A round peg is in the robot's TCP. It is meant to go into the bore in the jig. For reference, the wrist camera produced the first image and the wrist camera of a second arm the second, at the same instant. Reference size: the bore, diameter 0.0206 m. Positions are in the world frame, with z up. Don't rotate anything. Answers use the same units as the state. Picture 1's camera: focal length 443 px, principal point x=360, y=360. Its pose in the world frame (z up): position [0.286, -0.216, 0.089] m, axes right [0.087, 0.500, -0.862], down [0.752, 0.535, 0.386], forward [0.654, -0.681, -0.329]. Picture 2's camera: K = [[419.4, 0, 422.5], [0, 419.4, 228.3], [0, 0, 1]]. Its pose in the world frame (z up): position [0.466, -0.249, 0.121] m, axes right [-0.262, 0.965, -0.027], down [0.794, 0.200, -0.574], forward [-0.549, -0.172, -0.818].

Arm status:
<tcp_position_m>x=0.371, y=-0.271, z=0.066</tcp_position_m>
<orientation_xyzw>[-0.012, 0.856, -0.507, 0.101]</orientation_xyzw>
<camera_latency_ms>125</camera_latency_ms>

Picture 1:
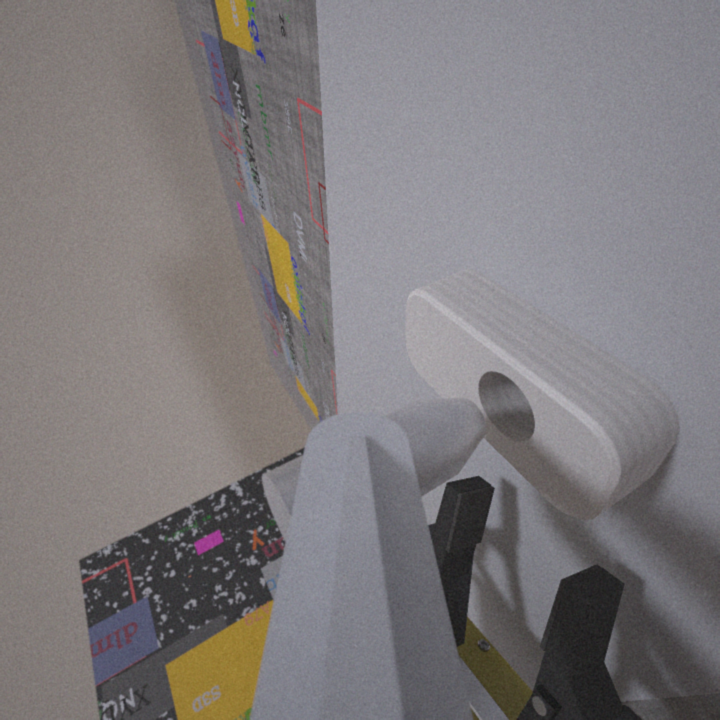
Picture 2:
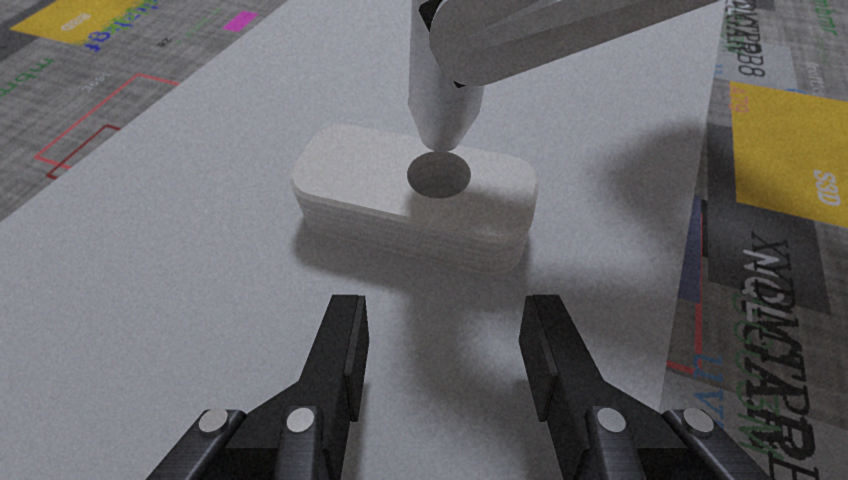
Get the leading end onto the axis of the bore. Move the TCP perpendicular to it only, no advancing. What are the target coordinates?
x=0.374, y=-0.271, z=0.066

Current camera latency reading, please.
125 ms

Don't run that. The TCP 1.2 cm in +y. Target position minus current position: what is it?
x=0.000, y=0.012, z=0.000
